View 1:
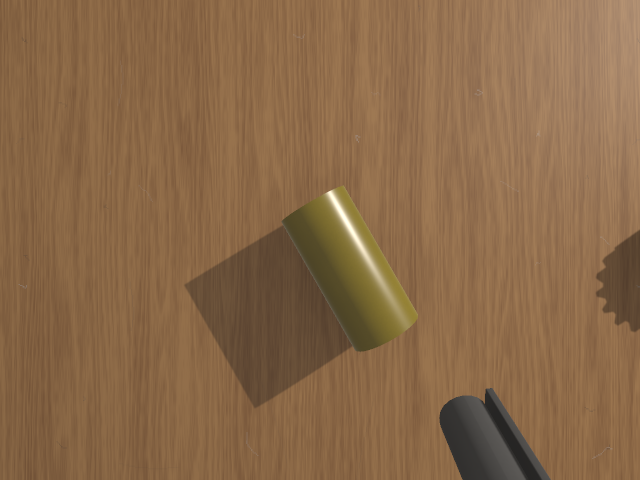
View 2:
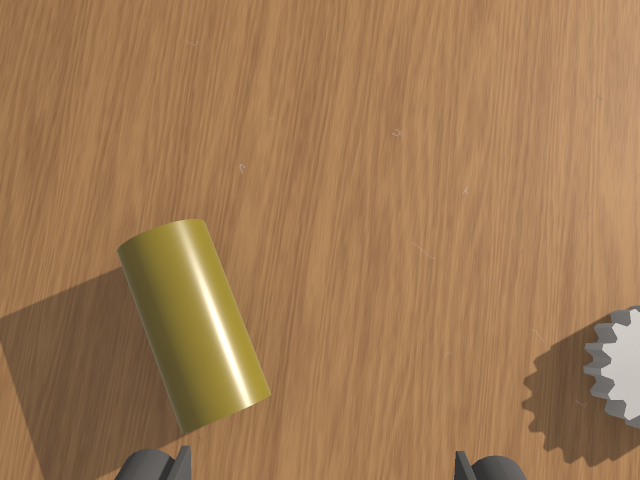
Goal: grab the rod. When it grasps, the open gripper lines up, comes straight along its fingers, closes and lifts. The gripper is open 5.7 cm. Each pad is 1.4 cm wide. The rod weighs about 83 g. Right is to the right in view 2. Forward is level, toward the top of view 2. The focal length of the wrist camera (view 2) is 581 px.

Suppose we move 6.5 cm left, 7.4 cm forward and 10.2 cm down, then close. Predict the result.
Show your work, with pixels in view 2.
Open fingertips: [97, 225] and [235, 227]
Their height above the table: 3.0 cm
Way in: clear.
The fingers overlap it by 1.2 cm from their tips.
They meet a corner or a slope.
That's too steep for friction to hold.
Answer: It slips out as the fingers close.
